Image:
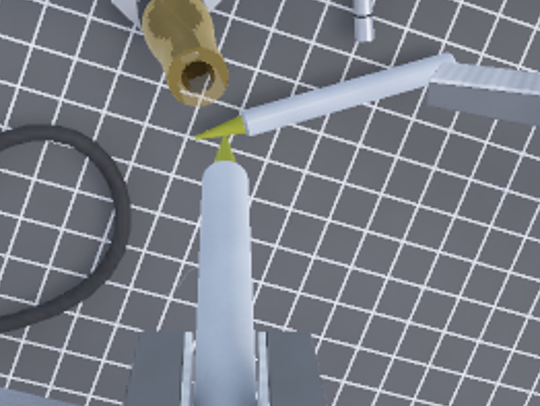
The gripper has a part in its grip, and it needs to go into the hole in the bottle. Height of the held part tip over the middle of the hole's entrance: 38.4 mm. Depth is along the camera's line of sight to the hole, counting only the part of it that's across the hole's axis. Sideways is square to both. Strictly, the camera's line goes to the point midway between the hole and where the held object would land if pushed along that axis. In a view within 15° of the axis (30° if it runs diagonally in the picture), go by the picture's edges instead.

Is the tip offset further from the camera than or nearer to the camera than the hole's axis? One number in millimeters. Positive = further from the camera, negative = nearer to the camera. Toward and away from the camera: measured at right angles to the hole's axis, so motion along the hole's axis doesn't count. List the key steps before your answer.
Tip at [225, 138], hole at [198, 77]
Gap along the axis ≈ 38.4 mm
Pushed straight in, it lands at [202, 84]
Its miss has a component of 8.2 px further from the camera
Scale that way ≈ 3.83 px/mm
Offset = 8.2 / 3.83 = 2.1 mm
=> 2.1
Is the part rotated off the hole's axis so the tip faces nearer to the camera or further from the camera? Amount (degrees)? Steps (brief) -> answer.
Tip at [225, 138]
50 mm back along its center line: [225, 272]
If it were straight, that would be at [268, 242]
The difference has a component of 13.5 px further from the camera
At about 5.28 px/mm, that's 13.5 / 5.28 = 2.6 mm
Its tail end leans asin(2.6 / 50) = 3° that way, so its tip points nearer to the camera
=> 3 degrees nearer
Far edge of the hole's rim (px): [204, 92]
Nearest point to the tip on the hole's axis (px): [220, 130]
